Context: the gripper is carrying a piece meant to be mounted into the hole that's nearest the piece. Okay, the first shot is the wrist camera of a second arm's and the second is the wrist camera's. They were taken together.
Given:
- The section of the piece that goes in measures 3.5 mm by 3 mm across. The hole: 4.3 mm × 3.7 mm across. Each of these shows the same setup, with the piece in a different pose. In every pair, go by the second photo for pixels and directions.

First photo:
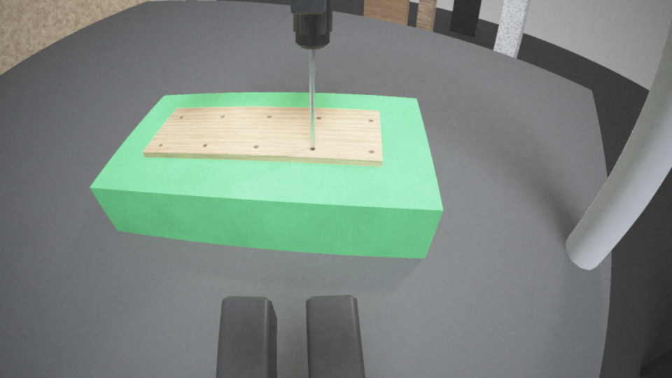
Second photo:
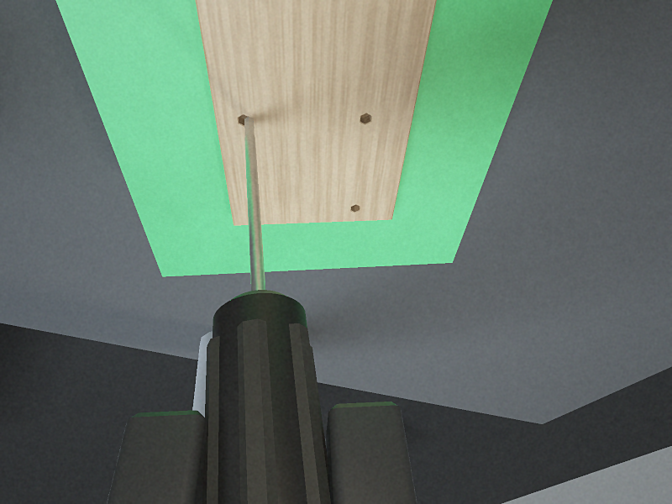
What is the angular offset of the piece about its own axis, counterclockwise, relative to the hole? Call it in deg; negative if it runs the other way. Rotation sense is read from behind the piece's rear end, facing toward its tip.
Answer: 0
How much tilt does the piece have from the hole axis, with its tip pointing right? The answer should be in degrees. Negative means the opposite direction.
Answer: -3
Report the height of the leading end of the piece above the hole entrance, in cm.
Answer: 0.02 cm

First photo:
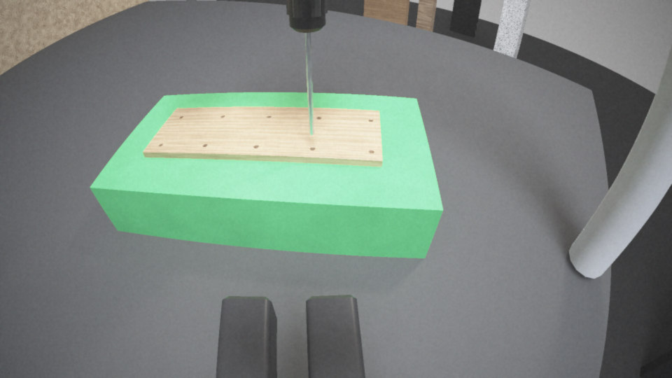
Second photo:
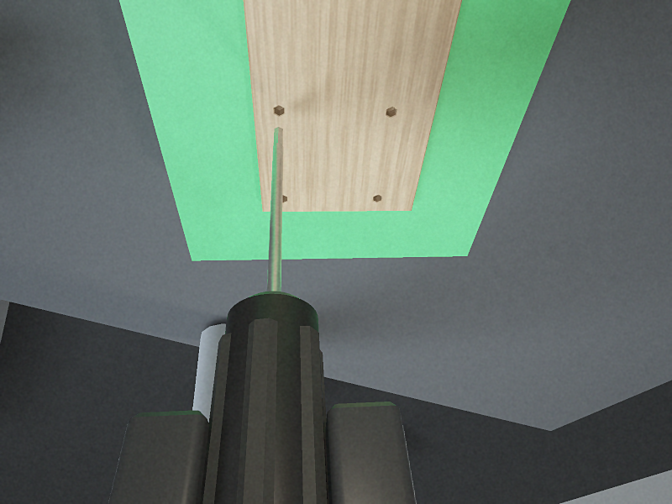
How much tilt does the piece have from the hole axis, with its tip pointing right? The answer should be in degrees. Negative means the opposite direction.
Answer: 0
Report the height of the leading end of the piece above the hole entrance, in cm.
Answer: 1.29 cm
